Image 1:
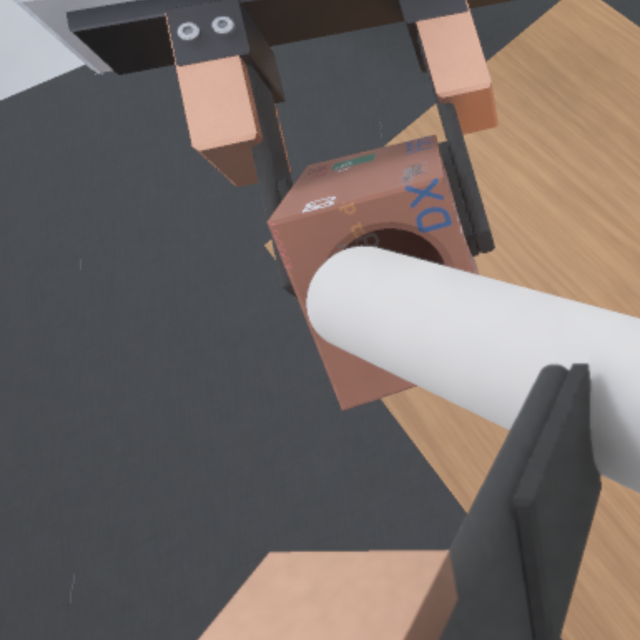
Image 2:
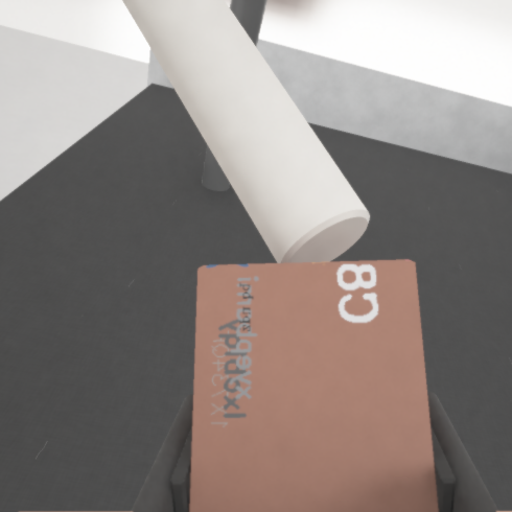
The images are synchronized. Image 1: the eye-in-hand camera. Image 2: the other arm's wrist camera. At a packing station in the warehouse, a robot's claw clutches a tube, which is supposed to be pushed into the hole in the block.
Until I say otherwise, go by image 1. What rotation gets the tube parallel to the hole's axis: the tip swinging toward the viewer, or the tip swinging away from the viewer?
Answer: Toward
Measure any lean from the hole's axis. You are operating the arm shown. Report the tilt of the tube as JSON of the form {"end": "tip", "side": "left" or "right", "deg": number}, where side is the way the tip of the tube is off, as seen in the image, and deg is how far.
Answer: {"end": "tip", "side": "left", "deg": 26}
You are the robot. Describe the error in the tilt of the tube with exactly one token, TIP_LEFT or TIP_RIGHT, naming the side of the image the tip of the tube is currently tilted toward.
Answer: TIP_LEFT
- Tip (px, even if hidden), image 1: (358, 296)
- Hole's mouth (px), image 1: (390, 283)
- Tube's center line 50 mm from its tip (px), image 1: (487, 344)
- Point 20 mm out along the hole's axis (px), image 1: (388, 312)
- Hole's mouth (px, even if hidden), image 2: (302, 294)
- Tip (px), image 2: (327, 246)
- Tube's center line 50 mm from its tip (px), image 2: (223, 81)
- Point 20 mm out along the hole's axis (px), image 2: (299, 208)
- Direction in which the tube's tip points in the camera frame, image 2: [0.48, 0.83, -0.28]
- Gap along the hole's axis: 9.9 mm
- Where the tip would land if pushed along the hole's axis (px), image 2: (329, 290)
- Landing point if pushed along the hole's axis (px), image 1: (361, 282)
